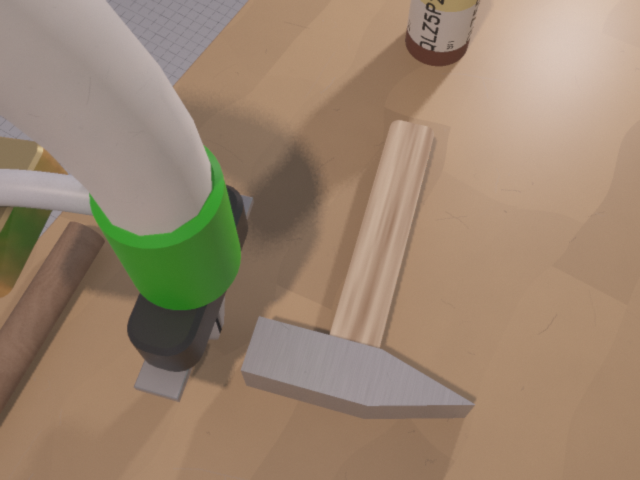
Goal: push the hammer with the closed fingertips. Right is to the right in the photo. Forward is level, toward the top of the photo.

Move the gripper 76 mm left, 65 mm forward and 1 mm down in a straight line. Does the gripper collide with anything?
Yes.
